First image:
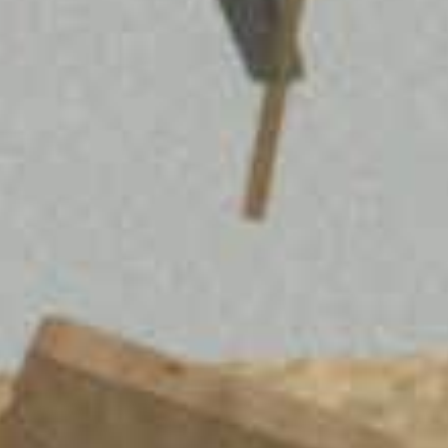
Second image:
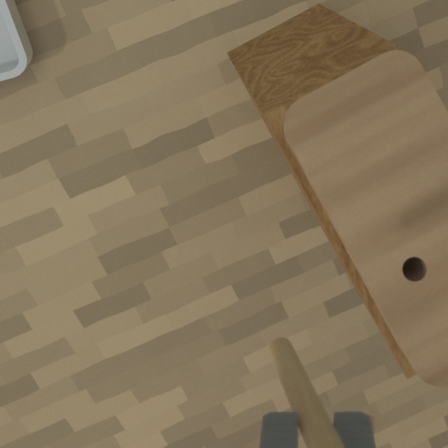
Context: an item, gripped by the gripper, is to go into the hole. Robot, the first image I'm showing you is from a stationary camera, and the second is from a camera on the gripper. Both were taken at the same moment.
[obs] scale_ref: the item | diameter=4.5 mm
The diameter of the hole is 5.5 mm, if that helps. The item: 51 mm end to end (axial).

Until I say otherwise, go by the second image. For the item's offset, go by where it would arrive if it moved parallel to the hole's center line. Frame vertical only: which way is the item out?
Toward the bottom

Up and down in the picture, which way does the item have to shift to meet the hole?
Up

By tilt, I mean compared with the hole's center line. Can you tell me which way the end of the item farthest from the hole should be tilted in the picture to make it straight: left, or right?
Left

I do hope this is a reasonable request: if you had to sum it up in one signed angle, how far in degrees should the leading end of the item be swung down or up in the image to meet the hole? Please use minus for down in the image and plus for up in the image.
-5.7°

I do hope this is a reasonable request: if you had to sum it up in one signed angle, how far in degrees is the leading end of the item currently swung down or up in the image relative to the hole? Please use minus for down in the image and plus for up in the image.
+5.7°

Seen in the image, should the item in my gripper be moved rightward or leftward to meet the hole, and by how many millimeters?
Rightward, 30 mm

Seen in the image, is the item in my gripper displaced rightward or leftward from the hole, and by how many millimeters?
Leftward, 30 mm

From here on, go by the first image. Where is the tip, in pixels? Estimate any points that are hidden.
[252, 217]

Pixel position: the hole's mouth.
[173, 369]

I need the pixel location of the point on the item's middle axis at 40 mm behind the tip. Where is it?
[288, 17]

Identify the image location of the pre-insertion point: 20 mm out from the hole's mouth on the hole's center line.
[210, 268]

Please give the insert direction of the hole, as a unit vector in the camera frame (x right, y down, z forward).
[-0.34, 0.92, 0.19]

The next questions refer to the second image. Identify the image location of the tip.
[280, 349]

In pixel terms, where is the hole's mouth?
[414, 269]

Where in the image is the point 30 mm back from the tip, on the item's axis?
[317, 429]

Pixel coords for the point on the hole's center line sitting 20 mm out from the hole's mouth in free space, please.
[434, 285]

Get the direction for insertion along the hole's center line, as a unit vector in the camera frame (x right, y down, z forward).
[-0.01, 0.05, 1.00]

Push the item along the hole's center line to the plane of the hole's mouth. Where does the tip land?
[280, 316]

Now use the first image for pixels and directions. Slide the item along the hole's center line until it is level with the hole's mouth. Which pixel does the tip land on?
[207, 343]

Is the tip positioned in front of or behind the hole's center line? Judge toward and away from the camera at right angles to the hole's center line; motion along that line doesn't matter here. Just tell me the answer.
Behind

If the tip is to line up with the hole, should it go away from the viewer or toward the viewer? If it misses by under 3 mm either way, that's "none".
Toward
